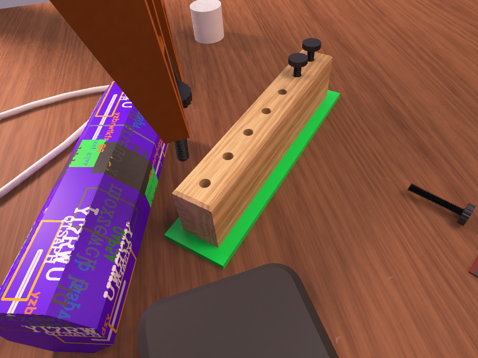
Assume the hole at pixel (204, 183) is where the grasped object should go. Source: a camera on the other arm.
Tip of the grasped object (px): (183, 157)
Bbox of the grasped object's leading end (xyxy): [177, 152, 189, 161]
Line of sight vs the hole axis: 42°
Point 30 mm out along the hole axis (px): (192, 121)
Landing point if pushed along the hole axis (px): (194, 201)
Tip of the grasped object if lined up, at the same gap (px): (195, 138)
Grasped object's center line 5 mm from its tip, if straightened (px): (180, 145)

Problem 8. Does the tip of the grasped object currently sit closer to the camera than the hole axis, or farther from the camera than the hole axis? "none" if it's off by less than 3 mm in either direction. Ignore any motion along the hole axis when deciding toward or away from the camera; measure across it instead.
Closer

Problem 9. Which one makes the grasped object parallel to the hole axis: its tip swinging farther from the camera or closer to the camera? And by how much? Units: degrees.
4° closer

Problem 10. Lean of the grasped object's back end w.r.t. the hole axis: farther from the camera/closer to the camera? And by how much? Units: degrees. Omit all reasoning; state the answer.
4° closer
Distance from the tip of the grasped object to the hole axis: 0.009 m
